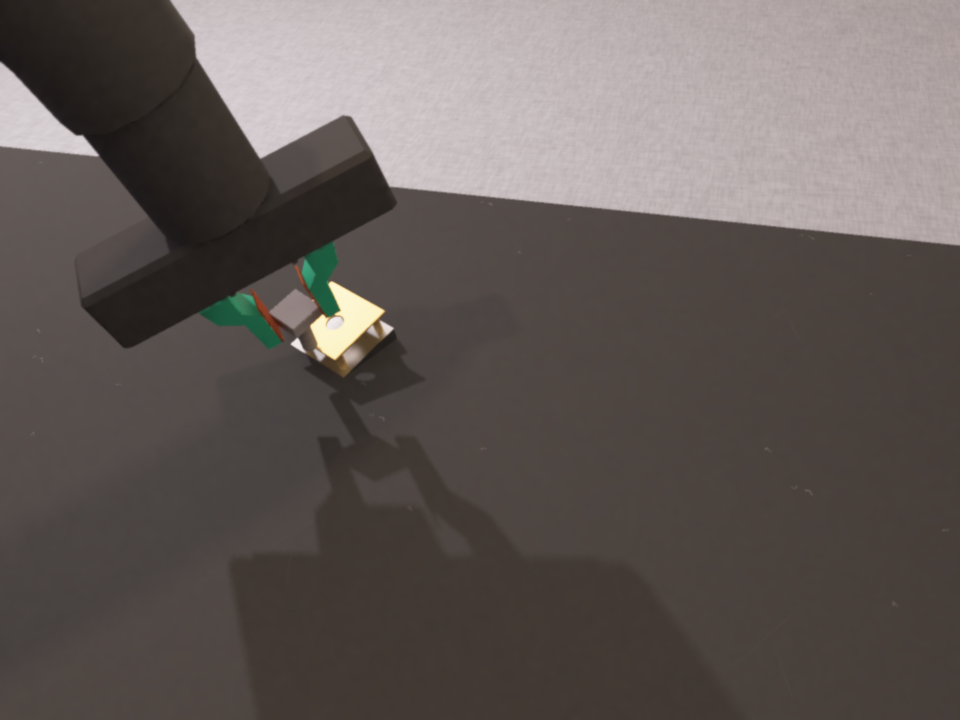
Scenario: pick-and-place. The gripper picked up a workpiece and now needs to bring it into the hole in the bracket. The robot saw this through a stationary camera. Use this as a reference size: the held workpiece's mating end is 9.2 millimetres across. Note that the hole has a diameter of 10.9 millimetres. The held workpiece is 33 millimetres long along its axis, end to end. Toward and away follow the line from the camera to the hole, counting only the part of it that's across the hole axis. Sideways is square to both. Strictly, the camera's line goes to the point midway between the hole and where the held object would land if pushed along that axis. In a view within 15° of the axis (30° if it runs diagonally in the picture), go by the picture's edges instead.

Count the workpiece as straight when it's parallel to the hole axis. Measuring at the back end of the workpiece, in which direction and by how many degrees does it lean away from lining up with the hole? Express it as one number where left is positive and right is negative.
-4°

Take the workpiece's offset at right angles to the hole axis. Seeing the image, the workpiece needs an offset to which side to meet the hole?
The right

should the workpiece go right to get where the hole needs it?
yes

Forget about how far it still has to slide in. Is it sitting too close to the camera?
Yes

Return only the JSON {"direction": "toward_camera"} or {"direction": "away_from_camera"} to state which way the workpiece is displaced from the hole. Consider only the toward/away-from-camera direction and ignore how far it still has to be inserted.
{"direction": "toward_camera"}

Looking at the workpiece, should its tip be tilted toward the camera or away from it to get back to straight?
toward

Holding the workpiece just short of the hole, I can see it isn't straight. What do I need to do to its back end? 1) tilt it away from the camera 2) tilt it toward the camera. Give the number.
1
